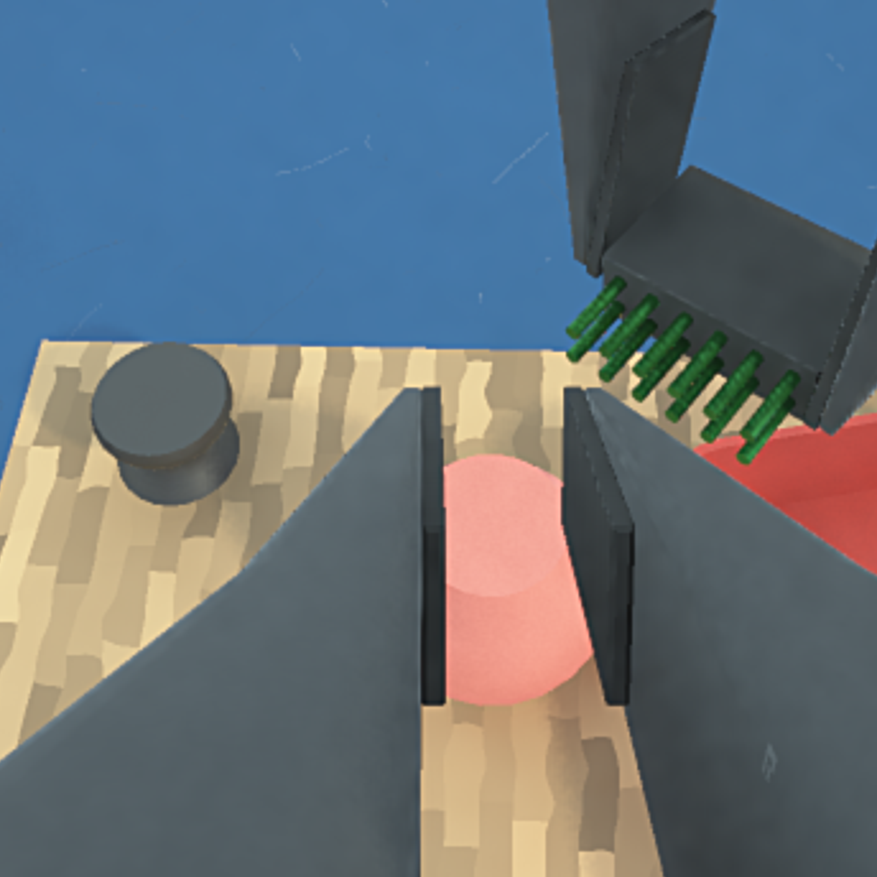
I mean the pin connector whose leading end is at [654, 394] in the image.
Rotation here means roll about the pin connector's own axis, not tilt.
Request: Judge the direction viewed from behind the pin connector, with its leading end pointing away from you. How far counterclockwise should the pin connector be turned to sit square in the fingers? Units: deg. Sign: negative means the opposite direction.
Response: 3.8

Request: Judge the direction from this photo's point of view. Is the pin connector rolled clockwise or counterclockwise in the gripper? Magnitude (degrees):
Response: Counterclockwise, 3.8°
